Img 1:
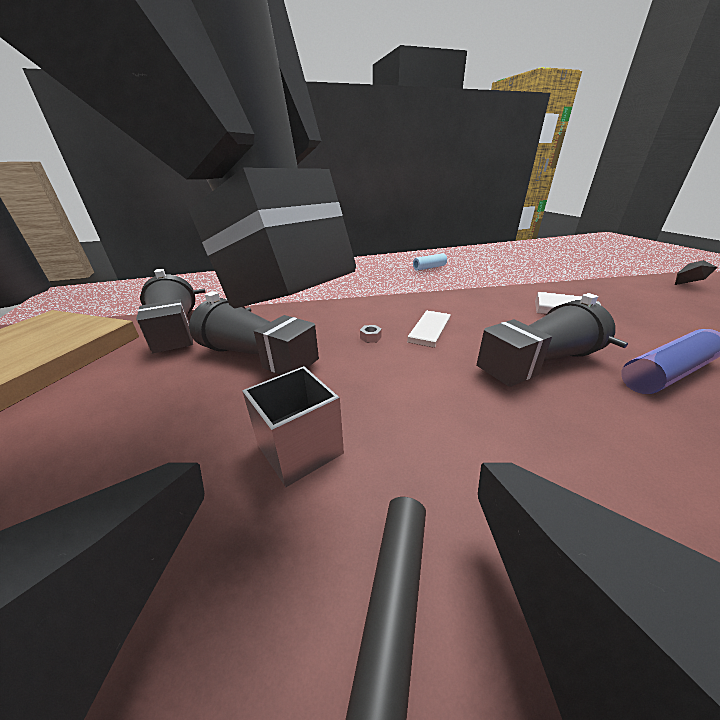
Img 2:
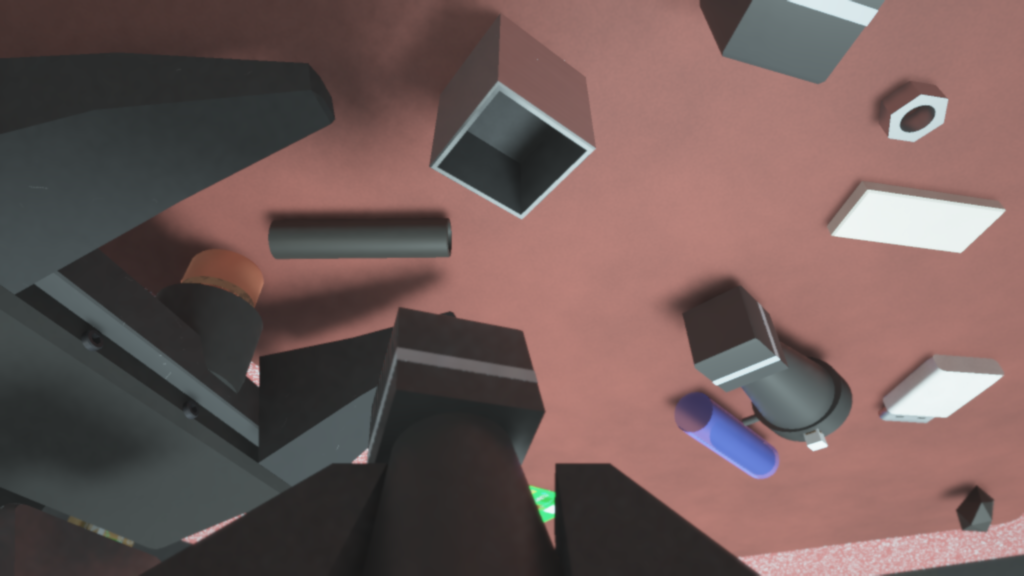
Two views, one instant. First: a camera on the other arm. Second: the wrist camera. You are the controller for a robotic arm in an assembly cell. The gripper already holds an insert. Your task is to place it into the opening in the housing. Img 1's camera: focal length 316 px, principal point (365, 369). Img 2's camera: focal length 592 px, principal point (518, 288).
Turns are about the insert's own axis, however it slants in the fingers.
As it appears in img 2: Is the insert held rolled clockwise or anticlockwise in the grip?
clockwise

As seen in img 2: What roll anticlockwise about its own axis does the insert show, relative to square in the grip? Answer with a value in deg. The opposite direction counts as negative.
-18.6

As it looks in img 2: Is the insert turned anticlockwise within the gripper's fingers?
no

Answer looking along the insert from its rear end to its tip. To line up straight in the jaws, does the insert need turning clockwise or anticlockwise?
anticlockwise
